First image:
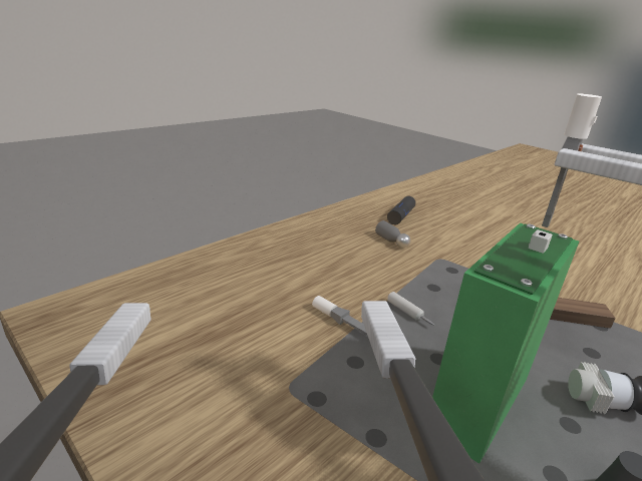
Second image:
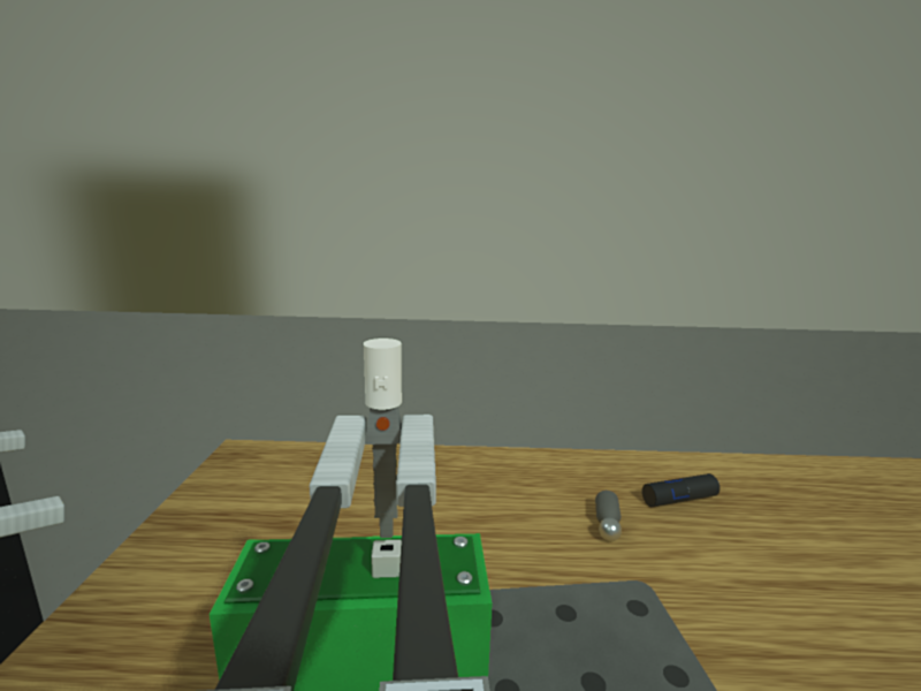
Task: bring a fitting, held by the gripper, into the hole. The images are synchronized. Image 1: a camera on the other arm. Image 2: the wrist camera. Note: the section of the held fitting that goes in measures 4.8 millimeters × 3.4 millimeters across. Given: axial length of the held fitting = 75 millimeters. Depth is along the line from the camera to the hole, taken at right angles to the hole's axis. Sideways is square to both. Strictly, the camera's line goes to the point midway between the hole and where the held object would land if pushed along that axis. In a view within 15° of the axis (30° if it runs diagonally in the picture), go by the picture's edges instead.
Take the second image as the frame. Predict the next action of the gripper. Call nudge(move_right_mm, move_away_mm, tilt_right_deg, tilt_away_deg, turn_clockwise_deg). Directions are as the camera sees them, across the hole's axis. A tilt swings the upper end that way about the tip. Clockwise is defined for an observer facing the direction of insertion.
nudge(0.0, 0.0, 0, 0, 0)
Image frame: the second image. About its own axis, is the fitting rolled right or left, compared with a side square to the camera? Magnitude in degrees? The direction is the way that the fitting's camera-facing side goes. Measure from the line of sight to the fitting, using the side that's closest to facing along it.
Hard to tell from this view: somewhere between 23° left and 9° right. A closer look or another angle would help.
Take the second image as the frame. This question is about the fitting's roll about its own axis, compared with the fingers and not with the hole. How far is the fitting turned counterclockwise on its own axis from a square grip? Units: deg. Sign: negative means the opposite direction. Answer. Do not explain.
0
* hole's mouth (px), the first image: [542, 234]
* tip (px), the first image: [545, 225]
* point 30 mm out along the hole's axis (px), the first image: [558, 187]
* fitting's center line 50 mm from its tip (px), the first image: [573, 143]
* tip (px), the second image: [386, 535]
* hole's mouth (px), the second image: [386, 547]
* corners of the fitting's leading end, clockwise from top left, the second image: [380, 532], [393, 531], [392, 537], [379, 538]
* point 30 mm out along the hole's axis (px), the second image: [385, 478]
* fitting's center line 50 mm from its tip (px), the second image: [383, 413]
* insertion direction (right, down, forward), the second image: [-0.02, 0.96, 0.29]
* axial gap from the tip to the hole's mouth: 5.7 mm
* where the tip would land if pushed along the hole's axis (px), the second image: [386, 547]
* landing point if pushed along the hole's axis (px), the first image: [542, 234]
